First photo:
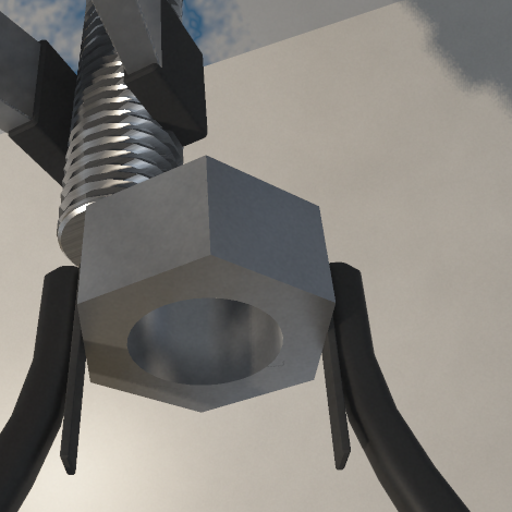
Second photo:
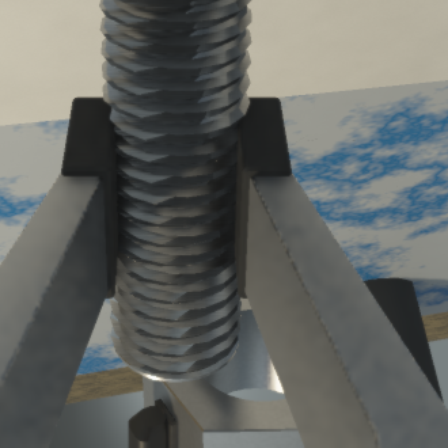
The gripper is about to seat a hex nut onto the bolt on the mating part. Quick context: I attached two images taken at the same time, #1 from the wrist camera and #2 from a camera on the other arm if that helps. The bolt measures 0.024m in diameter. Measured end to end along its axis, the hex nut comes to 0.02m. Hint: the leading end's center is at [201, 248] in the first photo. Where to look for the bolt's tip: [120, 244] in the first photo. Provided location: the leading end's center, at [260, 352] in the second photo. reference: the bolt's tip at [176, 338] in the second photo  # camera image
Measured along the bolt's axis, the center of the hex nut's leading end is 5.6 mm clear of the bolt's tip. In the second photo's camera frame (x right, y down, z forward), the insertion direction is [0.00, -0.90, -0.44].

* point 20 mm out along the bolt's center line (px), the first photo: [114, 334]
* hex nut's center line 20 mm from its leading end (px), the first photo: [205, 343]
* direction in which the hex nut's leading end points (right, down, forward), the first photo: [-0.04, -0.79, 0.61]
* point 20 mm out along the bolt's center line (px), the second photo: [176, 420]
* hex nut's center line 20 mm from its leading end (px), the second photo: [258, 432]
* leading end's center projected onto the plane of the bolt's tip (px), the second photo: [261, 329]
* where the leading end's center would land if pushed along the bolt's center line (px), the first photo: [201, 225]

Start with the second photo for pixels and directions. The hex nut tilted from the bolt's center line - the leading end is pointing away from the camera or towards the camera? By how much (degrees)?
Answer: away, 1°

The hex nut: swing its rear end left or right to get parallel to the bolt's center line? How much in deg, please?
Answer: left, 1°
